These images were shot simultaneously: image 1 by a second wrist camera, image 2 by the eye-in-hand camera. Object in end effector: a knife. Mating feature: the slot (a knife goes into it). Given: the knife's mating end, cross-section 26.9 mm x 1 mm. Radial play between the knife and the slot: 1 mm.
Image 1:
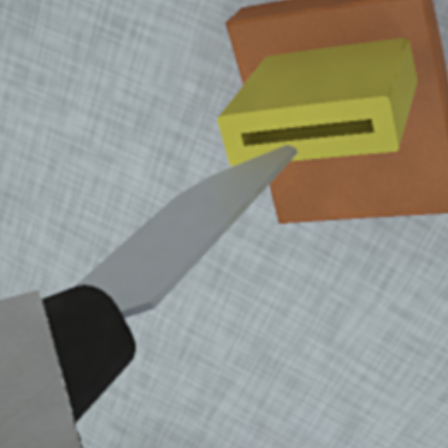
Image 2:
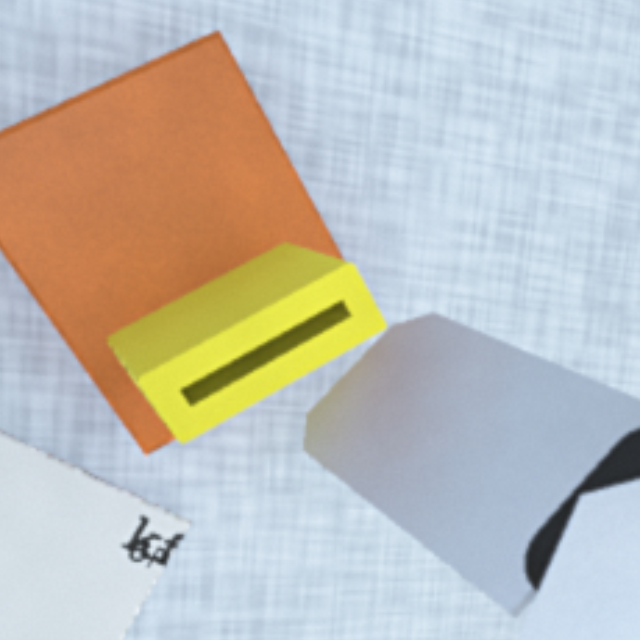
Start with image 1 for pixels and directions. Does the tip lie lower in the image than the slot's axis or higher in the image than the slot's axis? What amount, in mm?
Higher, 0.1 mm
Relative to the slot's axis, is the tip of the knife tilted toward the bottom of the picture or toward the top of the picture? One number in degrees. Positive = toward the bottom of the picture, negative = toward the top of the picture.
3
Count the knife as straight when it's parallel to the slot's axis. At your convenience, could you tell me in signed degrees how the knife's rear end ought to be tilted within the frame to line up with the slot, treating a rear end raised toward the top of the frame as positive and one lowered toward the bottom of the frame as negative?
-3°
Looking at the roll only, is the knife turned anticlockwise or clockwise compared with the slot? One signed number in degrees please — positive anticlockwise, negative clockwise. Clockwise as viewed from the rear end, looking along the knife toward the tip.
16
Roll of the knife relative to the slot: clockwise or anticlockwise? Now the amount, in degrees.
Anticlockwise, 16 degrees
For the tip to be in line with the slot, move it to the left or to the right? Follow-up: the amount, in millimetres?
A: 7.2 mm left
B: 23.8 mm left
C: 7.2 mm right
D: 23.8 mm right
C
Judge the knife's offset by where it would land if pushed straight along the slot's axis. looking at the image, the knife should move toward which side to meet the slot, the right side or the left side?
the right side
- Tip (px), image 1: (248, 161)
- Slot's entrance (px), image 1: (306, 132)
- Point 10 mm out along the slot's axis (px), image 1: (296, 150)
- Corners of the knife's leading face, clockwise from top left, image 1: (211, 175), (286, 144), (287, 147), (212, 177)
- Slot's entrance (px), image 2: (268, 352)
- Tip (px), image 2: (350, 370)
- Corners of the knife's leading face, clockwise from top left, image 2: (390, 326), (392, 329), (310, 414), (307, 412)
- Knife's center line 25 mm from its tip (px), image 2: (421, 411)
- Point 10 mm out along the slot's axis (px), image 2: (282, 362)
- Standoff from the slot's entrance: 21.0 mm
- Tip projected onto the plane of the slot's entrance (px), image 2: (313, 349)
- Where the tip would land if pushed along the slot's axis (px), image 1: (273, 122)
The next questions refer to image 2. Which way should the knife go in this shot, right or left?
It should go left.
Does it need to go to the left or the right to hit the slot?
left
